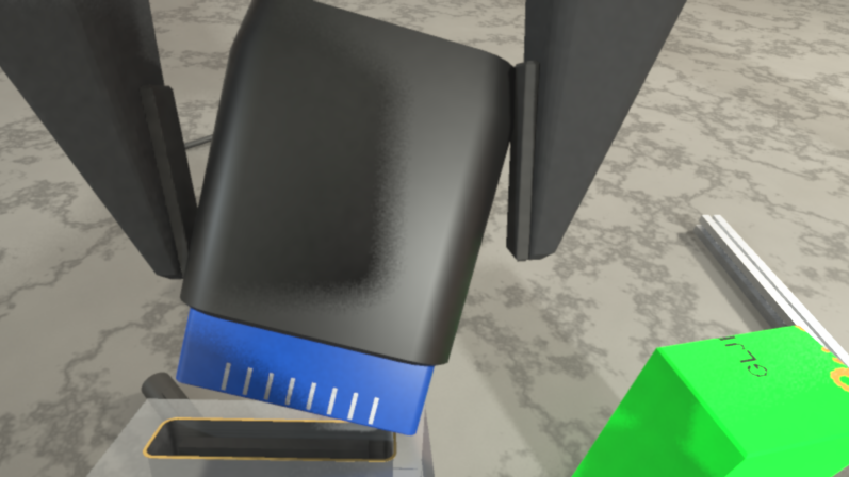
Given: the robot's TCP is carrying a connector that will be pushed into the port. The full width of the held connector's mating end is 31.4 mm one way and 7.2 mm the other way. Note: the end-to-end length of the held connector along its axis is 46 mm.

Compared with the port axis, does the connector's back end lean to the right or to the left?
right
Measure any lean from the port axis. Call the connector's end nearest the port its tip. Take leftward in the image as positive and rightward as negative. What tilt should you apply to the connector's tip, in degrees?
-16°
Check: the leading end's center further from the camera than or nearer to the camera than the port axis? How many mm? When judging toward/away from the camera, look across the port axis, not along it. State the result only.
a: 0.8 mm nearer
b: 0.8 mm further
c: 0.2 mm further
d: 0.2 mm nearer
b
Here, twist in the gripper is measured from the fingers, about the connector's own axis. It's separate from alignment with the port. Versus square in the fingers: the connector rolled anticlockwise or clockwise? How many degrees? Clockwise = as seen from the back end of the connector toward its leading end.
anticlockwise, 3 degrees
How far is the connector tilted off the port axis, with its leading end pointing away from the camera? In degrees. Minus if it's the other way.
-12
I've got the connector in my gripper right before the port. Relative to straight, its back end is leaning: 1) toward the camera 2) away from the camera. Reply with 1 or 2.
2
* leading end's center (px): (300, 401)
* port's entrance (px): (274, 438)
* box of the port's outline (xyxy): [142, 419, 393, 459]
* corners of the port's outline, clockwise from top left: (167, 419), (392, 423), (393, 459), (142, 455)
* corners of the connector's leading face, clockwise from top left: (171, 381), (192, 366), (411, 417), (416, 438)
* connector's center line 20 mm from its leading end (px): (335, 254)
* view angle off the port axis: 52 degrees
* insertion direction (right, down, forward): [-0.02, 0.92, 0.39]
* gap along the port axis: 5.0 mm
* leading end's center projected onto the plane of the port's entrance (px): (302, 431)
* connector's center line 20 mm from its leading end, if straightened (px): (292, 257)
